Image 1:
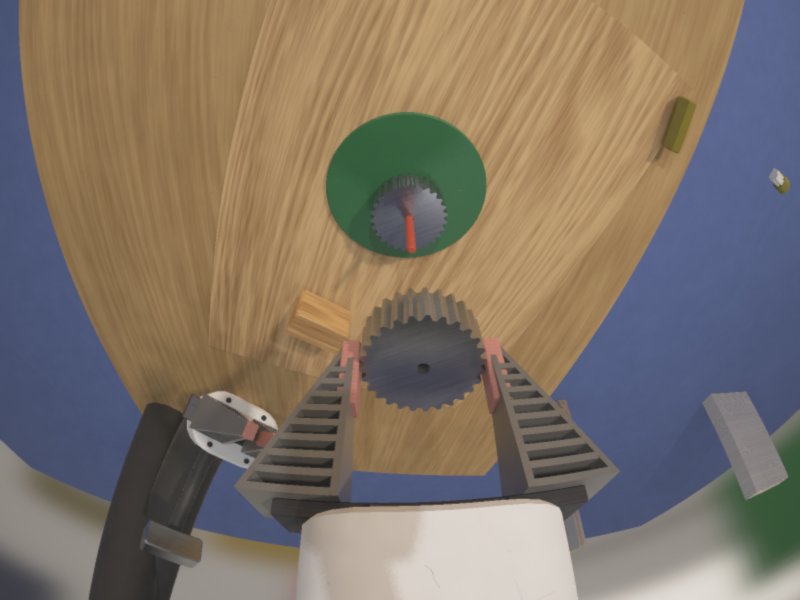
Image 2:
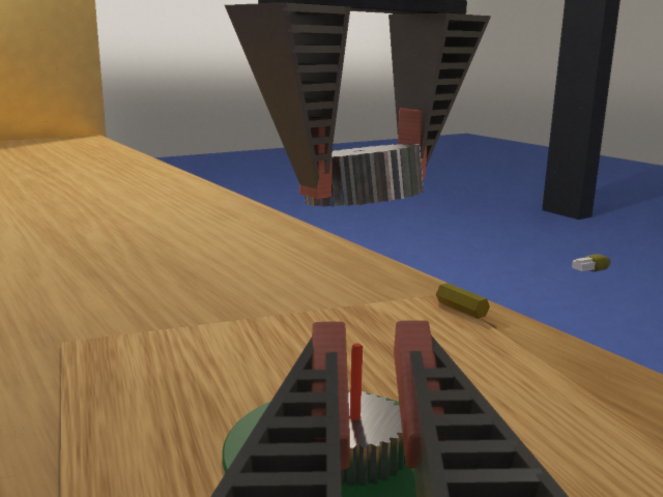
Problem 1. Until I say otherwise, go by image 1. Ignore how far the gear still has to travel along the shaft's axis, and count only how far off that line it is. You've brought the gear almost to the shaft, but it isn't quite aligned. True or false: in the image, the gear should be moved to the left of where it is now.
True

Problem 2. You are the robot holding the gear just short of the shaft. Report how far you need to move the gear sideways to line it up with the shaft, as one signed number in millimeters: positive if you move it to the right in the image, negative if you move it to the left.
-1.6 mm

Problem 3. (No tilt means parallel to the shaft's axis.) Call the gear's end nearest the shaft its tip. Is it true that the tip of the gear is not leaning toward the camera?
Yes

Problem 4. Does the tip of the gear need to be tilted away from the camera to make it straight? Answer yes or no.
no

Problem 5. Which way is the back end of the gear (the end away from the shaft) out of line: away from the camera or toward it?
Toward it
